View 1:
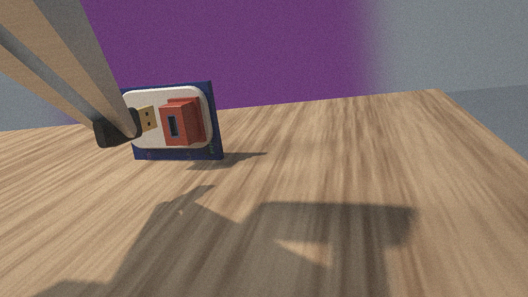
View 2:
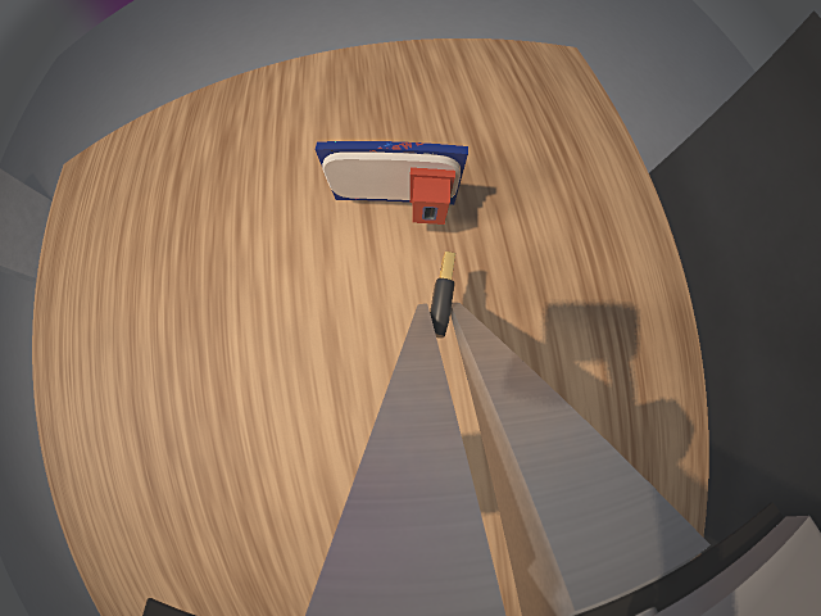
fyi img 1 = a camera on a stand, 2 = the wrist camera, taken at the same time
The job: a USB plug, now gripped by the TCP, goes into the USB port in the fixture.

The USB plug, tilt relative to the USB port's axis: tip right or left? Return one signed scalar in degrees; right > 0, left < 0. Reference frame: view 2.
+7

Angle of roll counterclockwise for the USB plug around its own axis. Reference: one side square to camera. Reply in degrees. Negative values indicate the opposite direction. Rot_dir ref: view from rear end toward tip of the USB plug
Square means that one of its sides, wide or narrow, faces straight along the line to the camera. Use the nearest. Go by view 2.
-5

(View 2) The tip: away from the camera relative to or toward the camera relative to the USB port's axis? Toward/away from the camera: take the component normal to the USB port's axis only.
Toward

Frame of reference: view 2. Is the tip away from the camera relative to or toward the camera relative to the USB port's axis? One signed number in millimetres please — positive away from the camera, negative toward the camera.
-12
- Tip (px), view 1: (152, 116)
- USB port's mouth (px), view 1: (173, 126)
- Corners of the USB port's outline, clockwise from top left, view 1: (167, 116), (174, 116), (178, 136), (171, 136)
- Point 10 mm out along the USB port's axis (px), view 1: (163, 131)
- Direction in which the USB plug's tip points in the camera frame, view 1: [0.50, -0.31, 0.81]
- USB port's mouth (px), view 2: (429, 213)
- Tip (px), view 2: (448, 256)
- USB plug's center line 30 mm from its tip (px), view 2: (437, 325)
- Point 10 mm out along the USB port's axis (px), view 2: (428, 232)
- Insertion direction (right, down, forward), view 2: [0.05, -0.98, 0.20]
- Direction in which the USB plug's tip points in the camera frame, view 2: [0.17, -0.97, 0.19]
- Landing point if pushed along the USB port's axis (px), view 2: (449, 202)
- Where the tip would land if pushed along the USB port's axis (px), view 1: (180, 105)
